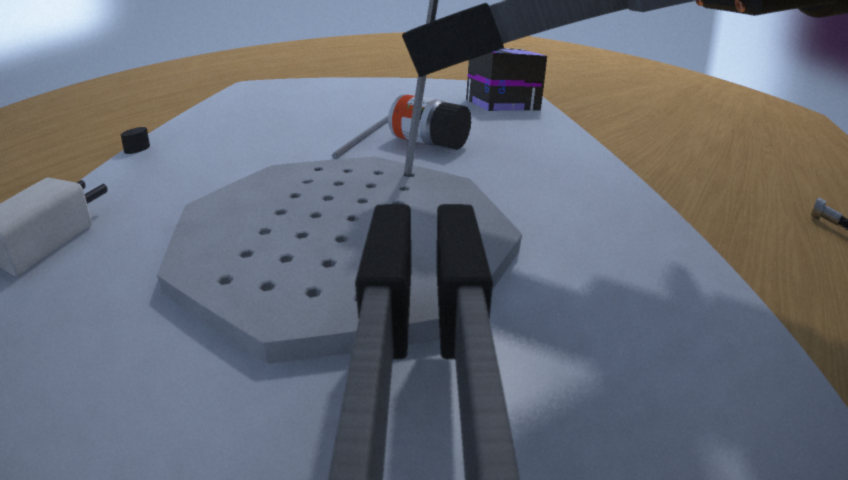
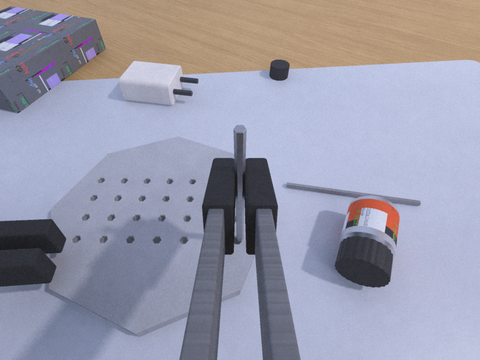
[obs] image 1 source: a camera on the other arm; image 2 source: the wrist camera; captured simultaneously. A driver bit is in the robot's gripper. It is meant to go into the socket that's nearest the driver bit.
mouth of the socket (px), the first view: (409, 175)
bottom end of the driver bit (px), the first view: (407, 172)
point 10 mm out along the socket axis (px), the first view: (409, 151)
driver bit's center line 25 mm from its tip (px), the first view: (416, 115)
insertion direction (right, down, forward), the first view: [-0.04, 0.86, 0.50]
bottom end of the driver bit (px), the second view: (240, 238)
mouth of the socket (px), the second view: (237, 240)
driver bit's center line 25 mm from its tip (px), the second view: (240, 217)
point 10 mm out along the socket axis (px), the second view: (237, 230)
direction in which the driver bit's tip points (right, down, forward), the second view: [0.00, 0.55, 0.83]
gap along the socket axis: 0 mm
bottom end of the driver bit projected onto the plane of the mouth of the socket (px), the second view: (239, 239)
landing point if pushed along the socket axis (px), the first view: (407, 173)

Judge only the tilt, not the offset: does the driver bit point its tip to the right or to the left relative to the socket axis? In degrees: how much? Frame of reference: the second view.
1 deg right

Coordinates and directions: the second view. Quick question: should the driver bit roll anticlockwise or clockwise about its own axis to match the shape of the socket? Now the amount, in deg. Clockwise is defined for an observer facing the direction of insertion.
Can't tell exactly from this view: probably between 29 deg clockwise and 6 deg anticlockwise. I'd look again from closer, or from another side.

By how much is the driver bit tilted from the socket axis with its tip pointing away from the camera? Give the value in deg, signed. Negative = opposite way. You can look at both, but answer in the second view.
6

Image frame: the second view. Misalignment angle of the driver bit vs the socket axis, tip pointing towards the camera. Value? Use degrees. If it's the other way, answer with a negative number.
-6

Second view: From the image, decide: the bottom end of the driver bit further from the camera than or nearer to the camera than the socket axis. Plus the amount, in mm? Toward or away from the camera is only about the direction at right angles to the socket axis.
1 mm further

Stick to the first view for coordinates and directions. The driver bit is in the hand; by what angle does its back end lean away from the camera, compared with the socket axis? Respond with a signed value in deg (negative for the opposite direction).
-2

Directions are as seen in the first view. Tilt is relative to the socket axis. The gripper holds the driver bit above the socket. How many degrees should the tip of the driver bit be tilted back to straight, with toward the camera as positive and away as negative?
+2°

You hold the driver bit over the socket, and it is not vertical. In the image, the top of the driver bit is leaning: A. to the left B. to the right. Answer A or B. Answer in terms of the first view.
B

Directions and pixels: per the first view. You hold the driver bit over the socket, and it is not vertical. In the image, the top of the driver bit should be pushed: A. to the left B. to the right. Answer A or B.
A
